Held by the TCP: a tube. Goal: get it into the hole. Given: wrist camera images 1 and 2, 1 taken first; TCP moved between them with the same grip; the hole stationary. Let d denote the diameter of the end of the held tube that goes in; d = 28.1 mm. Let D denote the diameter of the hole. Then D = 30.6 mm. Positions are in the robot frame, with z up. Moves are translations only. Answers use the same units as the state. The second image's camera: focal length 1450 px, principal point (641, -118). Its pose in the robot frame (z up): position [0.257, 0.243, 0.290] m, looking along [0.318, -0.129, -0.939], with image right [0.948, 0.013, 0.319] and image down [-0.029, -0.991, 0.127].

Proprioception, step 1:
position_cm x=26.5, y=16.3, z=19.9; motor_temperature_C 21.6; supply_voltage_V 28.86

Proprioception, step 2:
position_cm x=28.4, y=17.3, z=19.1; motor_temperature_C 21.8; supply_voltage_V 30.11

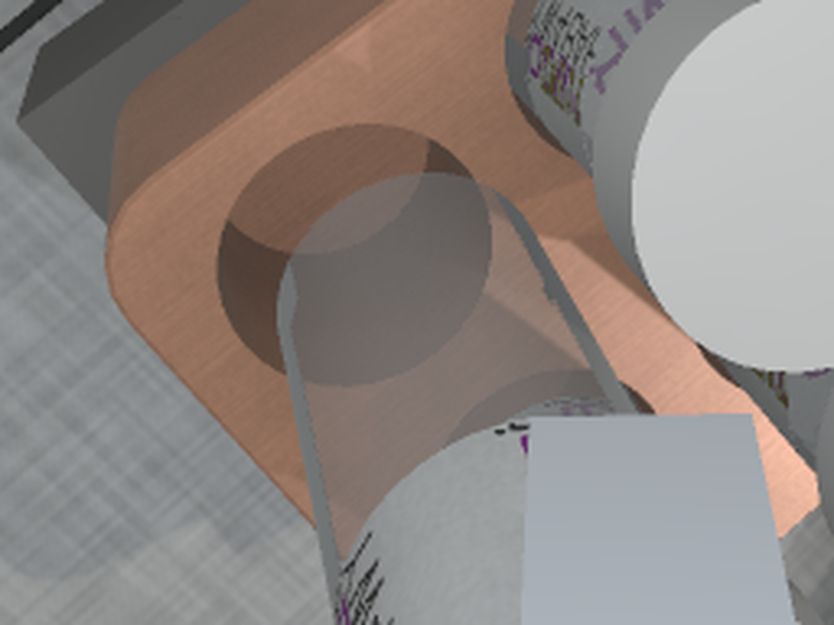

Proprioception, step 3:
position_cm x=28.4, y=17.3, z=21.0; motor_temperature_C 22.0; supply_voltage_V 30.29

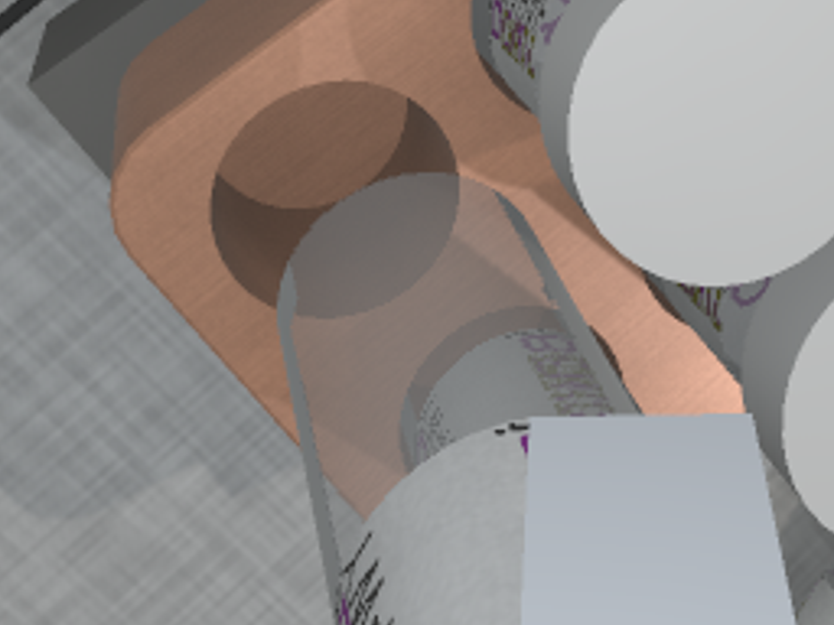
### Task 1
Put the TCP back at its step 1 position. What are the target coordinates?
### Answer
x=26.5, y=16.3, z=19.9
